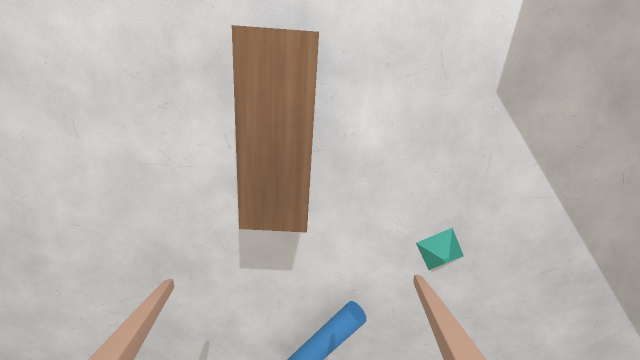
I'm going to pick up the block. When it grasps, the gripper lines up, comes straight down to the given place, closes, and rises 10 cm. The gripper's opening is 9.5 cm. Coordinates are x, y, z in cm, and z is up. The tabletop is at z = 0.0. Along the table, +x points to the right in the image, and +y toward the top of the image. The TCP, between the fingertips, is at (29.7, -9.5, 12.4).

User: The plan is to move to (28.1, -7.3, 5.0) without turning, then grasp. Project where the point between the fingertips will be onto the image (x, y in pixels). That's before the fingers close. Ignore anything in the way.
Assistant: (273, 164)

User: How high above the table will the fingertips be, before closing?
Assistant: 5.0 cm

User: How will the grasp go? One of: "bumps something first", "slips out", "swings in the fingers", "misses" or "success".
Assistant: success
